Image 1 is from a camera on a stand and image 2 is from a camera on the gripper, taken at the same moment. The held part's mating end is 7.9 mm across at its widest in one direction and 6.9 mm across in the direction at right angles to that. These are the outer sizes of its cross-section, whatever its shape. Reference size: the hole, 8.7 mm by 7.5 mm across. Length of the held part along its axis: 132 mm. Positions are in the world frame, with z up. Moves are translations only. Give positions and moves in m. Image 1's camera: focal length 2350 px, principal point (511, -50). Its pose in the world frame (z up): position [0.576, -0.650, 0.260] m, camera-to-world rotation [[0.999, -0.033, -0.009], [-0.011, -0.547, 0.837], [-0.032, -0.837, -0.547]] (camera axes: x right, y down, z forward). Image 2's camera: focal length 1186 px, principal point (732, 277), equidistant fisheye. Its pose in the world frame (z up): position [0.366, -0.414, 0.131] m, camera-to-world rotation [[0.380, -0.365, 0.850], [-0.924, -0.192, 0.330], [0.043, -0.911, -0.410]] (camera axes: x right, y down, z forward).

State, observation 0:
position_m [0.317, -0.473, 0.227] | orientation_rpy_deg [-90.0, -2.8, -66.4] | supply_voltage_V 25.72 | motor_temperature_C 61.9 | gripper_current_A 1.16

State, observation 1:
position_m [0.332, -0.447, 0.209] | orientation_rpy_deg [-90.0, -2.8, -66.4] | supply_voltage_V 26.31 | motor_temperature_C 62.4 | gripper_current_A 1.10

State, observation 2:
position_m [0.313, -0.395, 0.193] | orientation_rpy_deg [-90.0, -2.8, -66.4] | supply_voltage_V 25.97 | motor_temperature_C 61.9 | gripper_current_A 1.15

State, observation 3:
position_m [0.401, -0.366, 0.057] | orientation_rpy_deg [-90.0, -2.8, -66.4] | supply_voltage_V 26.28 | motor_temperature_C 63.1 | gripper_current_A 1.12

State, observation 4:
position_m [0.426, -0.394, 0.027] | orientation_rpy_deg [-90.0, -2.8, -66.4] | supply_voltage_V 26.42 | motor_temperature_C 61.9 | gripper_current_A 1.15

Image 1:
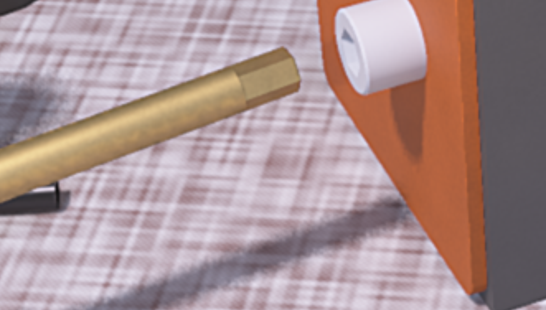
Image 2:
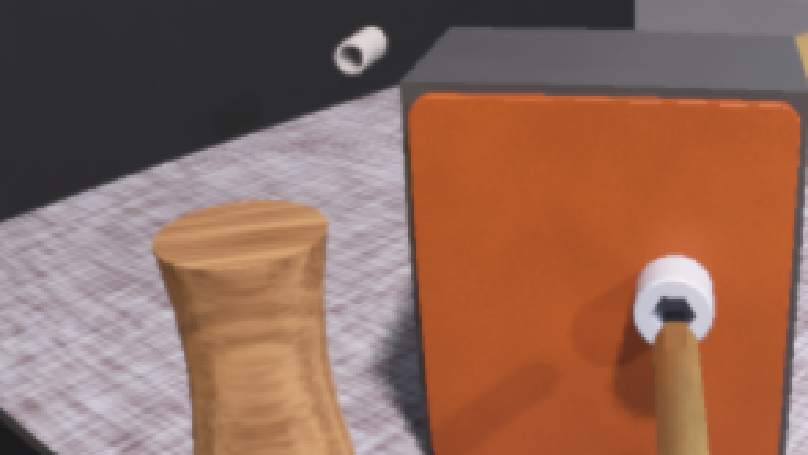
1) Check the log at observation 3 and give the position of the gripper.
[0.401, -0.366, 0.057]
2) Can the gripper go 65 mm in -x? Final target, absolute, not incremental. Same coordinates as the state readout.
[0.361, -0.394, 0.027]
